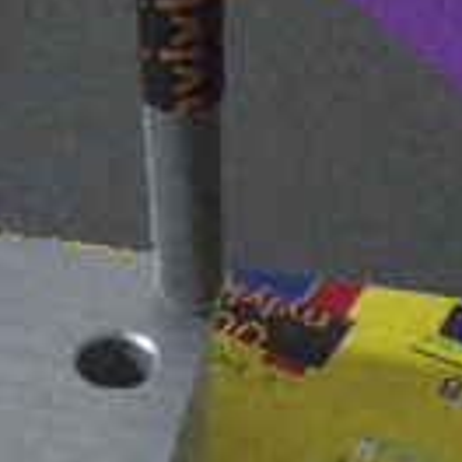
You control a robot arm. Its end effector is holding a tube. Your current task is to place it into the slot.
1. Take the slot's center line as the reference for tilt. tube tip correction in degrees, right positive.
-6
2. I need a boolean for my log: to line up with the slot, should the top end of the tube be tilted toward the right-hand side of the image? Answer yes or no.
yes
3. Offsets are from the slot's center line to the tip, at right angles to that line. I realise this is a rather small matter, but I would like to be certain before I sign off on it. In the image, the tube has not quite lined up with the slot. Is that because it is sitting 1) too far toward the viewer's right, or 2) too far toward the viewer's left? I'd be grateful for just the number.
1
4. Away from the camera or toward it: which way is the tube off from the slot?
away
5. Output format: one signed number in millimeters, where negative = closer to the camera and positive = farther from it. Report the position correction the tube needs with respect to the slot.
-17
